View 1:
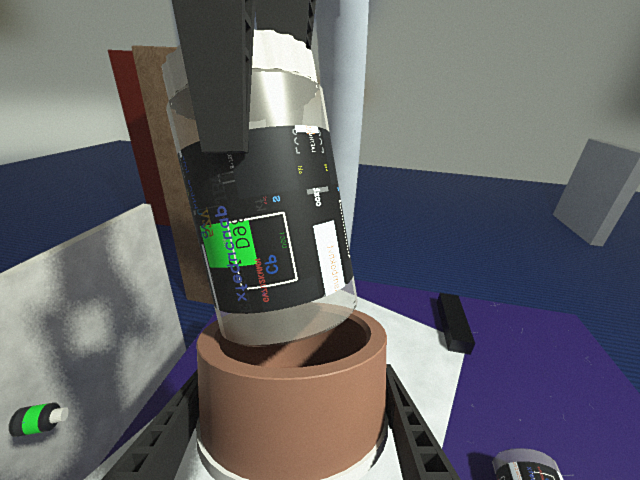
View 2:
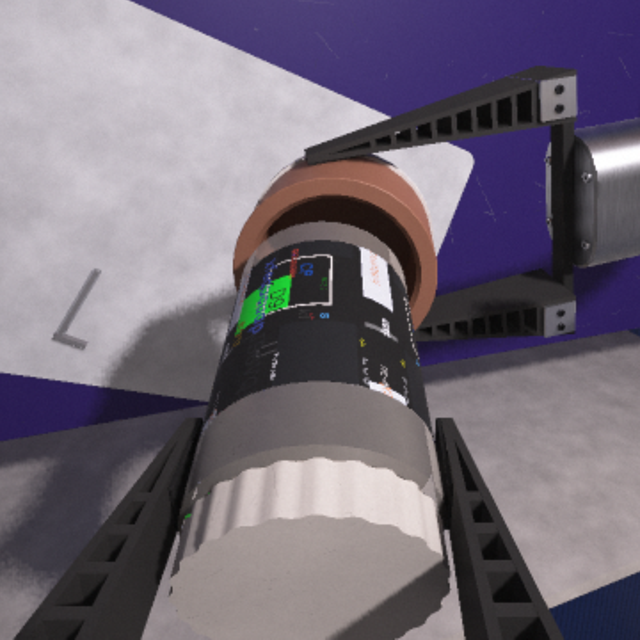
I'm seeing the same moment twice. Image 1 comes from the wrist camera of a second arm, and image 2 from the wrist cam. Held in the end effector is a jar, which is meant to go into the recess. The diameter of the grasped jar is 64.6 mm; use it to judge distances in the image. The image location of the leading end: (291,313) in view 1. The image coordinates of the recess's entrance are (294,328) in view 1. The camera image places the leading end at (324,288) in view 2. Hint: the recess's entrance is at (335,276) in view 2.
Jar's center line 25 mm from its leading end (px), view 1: (280,263)
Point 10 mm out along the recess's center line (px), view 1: (294,307)
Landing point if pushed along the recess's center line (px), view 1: (291,325)
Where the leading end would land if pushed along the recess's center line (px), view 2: (325,281)
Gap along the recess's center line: 5.7 mm
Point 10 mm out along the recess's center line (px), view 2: (332,288)

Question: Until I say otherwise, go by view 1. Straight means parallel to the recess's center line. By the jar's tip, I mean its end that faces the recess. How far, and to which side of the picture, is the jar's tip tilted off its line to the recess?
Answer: 10.4° to the right

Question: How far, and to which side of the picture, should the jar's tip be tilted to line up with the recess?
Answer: 10.4° to the left
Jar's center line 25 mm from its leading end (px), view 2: (322,331)
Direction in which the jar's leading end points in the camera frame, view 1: [0.18, 0.97, 0.15]

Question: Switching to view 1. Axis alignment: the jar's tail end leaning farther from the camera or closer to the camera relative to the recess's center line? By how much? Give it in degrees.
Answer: 2.3 degrees closer

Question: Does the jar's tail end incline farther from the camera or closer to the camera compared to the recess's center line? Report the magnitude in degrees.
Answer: 2.3 degrees closer

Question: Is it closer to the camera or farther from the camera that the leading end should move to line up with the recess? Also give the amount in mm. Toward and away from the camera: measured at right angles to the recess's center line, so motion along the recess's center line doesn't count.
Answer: 4.4 mm closer

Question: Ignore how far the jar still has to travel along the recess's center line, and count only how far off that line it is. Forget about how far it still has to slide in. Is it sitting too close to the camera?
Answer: No

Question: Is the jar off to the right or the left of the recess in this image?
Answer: The left

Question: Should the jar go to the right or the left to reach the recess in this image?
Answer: The right

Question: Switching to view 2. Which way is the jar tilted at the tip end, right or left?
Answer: Left

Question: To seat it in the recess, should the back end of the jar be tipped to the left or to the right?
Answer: left

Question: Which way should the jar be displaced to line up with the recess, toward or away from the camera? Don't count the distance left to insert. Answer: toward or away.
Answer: toward
